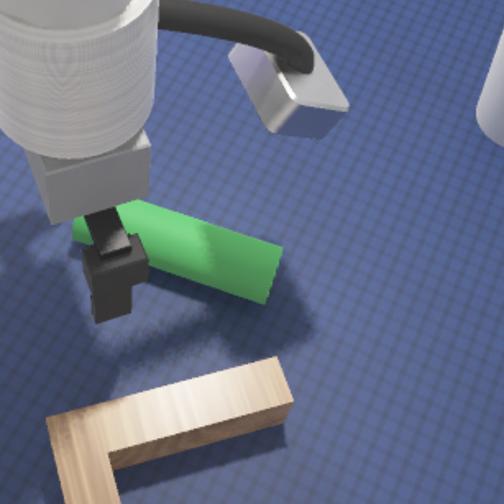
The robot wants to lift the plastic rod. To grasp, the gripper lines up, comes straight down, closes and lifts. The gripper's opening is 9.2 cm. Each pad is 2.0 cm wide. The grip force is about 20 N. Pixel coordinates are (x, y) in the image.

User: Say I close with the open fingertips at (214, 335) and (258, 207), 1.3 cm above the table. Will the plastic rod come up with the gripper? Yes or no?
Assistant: Yes
